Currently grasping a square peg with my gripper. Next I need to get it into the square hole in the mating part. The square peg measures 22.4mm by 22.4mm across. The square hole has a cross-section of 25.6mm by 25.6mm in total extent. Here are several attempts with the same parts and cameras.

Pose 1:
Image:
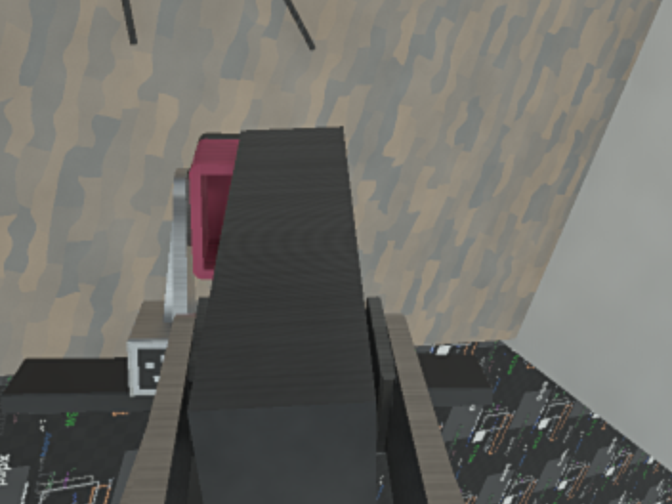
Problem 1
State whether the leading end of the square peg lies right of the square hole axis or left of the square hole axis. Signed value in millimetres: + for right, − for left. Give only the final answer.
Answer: 9.3
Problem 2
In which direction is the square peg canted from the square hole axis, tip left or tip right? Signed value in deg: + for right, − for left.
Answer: 2.0
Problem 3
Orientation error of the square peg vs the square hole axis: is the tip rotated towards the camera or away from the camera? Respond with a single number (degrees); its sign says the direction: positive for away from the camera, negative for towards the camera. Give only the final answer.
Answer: -4.9
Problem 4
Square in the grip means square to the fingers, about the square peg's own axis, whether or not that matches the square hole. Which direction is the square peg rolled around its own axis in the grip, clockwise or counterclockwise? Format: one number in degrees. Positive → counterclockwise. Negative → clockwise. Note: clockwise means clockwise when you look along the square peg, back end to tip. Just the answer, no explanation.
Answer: 4.7
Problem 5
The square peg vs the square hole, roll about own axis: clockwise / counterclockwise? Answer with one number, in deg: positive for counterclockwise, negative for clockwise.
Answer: 4.6
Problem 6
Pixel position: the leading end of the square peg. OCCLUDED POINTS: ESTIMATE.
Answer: (295,174)
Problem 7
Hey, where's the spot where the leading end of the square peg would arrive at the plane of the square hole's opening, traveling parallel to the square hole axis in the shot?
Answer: (294,164)
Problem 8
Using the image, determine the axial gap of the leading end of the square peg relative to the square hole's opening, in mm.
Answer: 6.1

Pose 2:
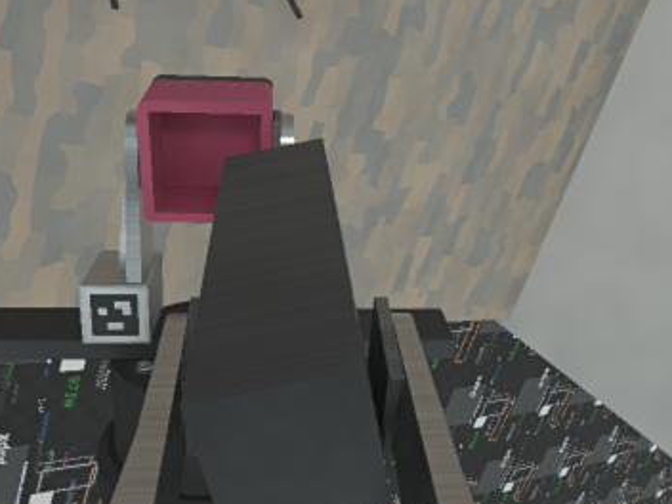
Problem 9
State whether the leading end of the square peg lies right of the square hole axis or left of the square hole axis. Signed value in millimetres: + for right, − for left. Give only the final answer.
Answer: 18.5
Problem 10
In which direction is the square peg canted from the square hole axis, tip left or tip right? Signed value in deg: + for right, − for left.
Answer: -0.5
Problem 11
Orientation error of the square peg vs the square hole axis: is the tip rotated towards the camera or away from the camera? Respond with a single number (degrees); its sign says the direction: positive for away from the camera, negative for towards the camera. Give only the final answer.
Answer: 0.9
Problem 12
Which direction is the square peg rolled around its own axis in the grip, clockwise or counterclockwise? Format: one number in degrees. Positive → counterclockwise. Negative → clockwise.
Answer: 13.1
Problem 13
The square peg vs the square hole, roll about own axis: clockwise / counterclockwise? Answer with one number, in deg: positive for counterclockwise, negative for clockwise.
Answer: 13.1
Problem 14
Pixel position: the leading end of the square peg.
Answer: (284,192)
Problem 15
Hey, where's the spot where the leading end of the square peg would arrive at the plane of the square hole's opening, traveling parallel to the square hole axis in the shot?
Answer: (284,178)
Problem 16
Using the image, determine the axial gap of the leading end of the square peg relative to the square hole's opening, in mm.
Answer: 8.6

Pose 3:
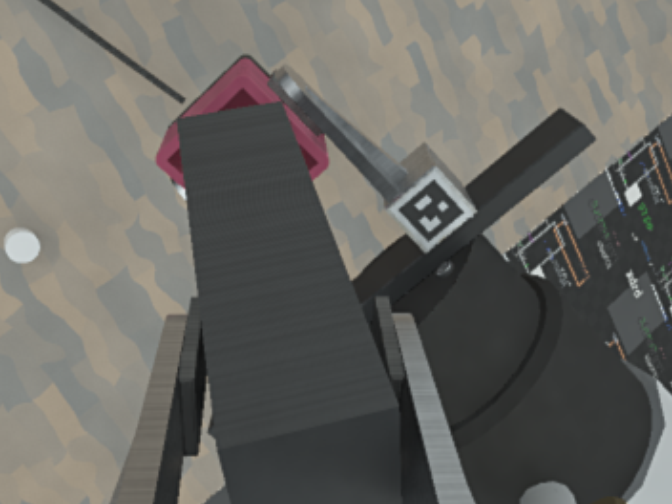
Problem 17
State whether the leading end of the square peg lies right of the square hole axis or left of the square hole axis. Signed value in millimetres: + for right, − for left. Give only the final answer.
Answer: -1.6
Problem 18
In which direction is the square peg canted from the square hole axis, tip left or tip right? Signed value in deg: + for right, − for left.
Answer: -10.6
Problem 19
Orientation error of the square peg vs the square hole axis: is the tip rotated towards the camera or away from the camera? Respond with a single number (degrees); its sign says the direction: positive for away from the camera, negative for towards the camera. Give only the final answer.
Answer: -9.0
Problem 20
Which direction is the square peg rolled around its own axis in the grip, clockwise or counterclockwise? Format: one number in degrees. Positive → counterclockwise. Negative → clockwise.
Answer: 7.3
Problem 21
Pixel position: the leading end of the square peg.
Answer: (237,154)
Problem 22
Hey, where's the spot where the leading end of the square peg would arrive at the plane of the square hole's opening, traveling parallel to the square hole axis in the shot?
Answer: (239,136)
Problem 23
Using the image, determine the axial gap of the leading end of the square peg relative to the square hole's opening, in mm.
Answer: 12.1

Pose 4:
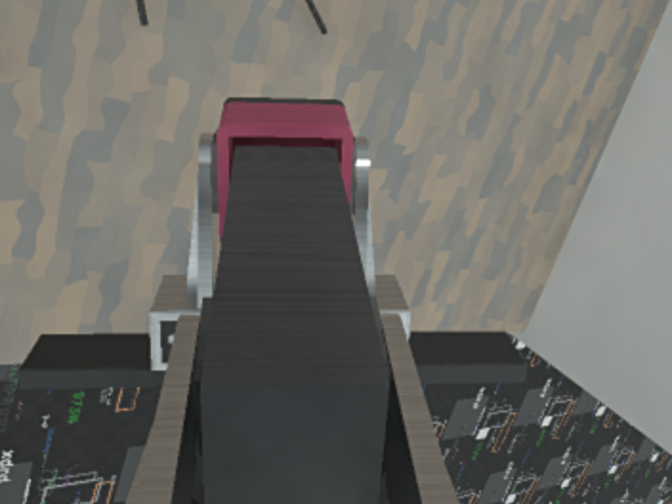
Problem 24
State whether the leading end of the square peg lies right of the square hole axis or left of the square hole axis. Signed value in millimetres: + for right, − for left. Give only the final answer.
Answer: 0.0
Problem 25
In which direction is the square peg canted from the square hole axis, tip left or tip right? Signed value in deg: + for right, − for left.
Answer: 0.0
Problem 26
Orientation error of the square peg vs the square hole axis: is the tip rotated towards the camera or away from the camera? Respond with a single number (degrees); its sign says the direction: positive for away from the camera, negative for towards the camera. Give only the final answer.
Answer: 0.0
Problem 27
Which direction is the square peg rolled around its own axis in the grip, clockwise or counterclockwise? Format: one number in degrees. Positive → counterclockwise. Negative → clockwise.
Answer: 0.0
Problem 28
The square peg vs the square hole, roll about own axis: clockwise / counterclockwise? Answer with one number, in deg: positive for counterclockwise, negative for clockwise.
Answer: 0.0
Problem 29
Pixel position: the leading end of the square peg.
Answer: (284,192)
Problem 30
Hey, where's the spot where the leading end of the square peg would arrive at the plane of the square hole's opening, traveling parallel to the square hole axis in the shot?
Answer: (284,189)
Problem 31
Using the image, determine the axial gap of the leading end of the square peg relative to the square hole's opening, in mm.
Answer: 1.9

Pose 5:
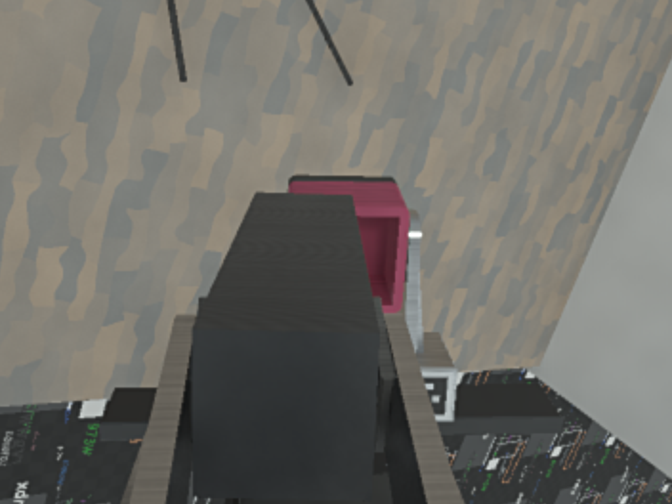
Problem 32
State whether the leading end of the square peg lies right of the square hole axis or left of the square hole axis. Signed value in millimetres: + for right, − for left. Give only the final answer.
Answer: -10.1
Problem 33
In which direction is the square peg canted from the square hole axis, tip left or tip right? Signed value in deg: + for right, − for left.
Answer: 1.8
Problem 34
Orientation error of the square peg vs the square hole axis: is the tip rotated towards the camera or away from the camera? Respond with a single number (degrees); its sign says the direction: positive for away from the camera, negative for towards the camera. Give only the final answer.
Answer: 10.4
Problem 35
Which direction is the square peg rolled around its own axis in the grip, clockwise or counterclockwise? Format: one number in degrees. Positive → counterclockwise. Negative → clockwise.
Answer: -0.4
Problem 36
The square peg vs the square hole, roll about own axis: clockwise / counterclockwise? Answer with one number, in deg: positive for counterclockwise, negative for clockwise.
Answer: 0.0
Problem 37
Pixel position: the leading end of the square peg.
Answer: (302,240)
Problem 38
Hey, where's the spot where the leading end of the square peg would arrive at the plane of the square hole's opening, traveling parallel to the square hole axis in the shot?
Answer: (301,219)
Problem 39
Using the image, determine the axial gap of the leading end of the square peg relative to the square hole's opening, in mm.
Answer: 12.2

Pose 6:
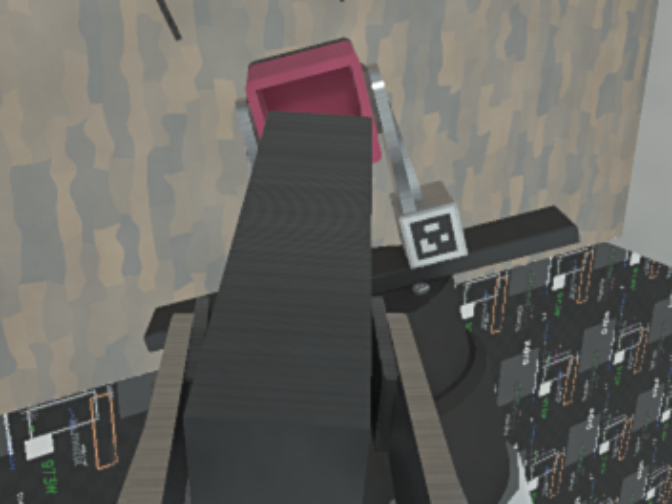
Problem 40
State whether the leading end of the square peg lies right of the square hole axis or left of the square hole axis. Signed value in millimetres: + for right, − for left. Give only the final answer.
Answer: -0.6
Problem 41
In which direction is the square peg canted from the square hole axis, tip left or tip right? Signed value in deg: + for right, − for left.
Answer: 8.1
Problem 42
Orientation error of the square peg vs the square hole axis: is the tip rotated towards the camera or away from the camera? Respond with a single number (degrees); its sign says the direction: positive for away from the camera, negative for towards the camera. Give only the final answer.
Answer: -7.8
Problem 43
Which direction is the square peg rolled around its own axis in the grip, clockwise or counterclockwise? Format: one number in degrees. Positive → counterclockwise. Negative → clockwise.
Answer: 0.5
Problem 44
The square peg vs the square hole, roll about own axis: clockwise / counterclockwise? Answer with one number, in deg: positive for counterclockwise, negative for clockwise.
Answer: -16.6
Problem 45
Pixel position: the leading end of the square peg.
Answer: (318,159)
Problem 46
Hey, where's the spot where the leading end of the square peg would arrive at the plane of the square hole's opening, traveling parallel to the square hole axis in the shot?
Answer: (311,116)
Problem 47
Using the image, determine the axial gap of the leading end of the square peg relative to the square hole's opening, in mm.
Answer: 32.2

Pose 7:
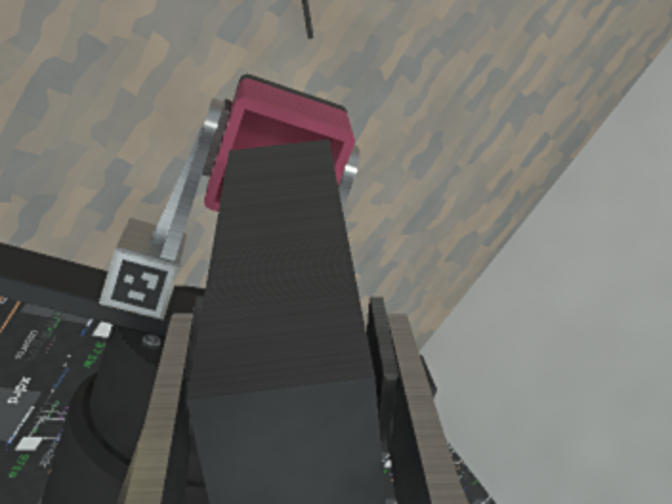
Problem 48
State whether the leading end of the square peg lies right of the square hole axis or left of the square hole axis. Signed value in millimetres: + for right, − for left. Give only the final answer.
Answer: 1.4
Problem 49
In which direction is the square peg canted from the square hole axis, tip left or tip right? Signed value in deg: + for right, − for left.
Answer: 0.0
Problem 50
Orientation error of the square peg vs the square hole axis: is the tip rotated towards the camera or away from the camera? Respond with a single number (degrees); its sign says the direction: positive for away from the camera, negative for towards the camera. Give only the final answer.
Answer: 0.0
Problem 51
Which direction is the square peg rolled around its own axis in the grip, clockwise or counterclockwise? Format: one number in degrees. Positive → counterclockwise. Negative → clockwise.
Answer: 7.9
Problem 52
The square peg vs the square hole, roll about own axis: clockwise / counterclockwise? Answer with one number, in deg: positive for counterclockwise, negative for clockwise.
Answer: 25.6
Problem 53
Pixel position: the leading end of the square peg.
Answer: (285,190)
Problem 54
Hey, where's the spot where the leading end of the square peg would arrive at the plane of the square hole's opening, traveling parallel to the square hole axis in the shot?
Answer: (284,166)
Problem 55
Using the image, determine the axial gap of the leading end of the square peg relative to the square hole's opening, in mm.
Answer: 15.1

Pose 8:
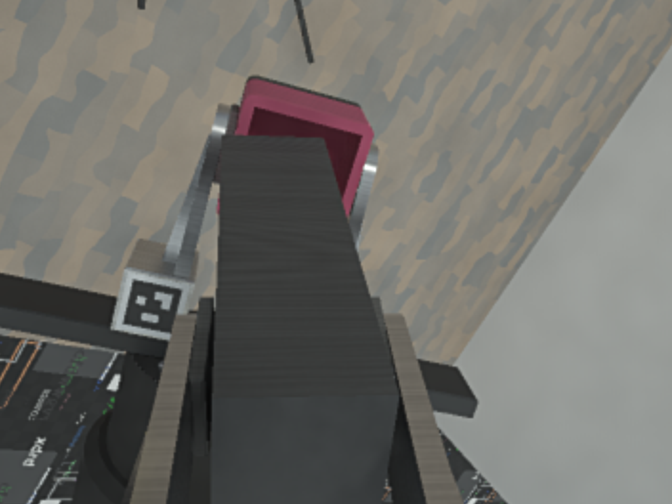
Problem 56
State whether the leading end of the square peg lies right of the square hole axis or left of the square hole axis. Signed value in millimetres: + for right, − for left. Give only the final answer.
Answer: -5.6
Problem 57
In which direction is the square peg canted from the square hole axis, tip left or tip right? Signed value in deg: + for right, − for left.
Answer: -1.6
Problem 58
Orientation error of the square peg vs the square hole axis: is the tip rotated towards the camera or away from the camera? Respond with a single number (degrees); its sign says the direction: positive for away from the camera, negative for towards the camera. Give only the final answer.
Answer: -5.9
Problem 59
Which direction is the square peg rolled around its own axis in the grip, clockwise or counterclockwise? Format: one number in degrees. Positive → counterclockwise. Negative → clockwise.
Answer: -2.1
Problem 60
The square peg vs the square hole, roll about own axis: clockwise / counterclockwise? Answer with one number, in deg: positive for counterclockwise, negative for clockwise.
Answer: 12.2
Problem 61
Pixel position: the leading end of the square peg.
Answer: (270,182)
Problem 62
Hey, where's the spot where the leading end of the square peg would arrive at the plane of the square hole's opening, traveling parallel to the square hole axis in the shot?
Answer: (270,176)
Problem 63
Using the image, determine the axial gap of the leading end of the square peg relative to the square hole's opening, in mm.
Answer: 3.7
